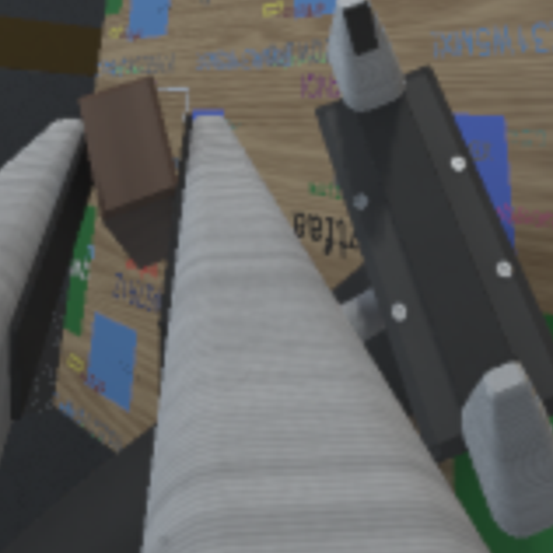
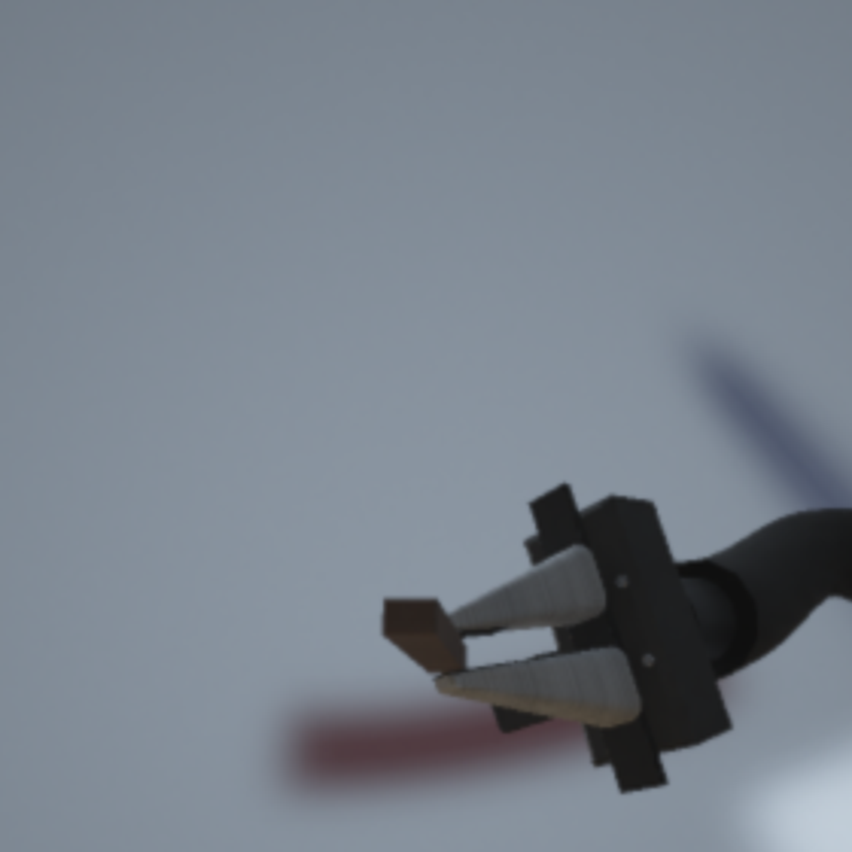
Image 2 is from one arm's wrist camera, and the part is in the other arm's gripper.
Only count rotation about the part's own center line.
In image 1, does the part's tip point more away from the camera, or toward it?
Away
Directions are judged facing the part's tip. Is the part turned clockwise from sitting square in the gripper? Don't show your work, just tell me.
Yes
